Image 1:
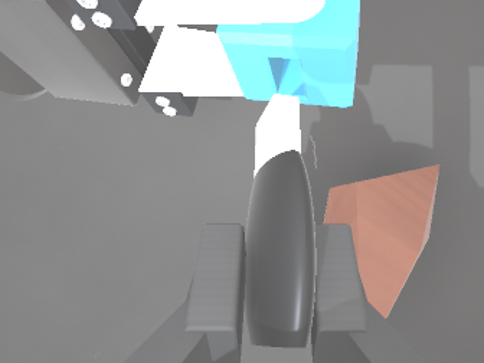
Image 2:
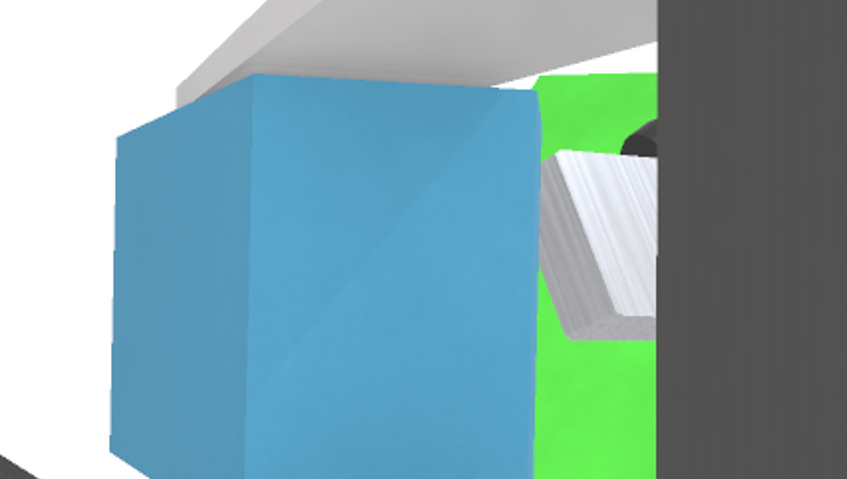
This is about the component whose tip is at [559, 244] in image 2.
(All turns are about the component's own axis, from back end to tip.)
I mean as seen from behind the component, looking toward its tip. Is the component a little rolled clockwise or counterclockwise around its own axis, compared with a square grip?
Clockwise
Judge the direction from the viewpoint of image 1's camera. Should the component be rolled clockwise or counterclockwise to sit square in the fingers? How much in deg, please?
Counterclockwise, 17°
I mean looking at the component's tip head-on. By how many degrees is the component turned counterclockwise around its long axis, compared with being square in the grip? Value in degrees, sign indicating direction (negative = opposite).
17
